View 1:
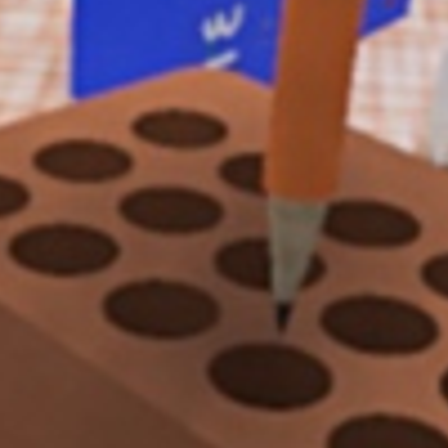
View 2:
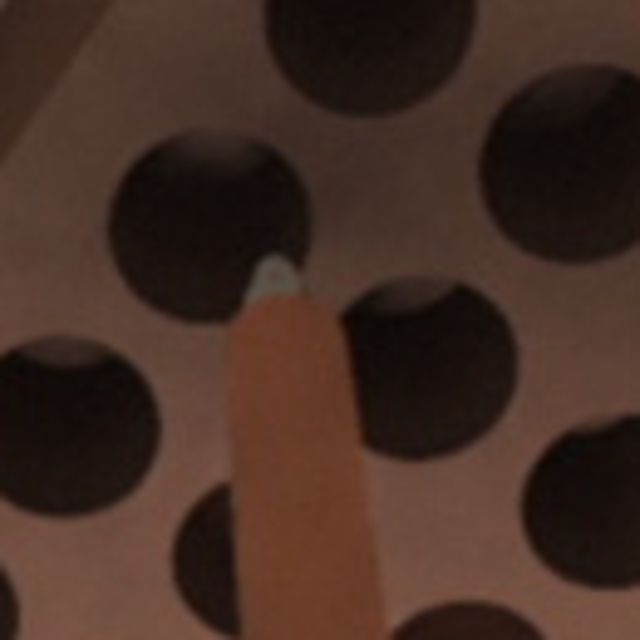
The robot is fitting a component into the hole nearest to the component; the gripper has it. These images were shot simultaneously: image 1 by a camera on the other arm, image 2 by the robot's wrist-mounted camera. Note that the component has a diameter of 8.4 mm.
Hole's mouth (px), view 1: (270, 375)
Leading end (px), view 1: (280, 331)
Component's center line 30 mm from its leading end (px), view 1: (312, 90)
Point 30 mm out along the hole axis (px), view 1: (300, 138)
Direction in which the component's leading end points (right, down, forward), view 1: [-0.03, 0.78, 0.63]
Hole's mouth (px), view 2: (210, 228)
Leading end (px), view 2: (272, 248)
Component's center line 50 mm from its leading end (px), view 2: (307, 559)
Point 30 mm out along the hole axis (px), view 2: (221, 395)
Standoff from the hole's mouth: 3.5 mm
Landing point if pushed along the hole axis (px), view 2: (270, 230)
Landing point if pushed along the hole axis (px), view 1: (277, 356)
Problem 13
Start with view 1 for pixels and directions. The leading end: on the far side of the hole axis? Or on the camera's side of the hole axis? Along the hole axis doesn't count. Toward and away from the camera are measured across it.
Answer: Far side
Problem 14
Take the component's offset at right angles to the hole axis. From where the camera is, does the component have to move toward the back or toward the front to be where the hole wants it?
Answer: front
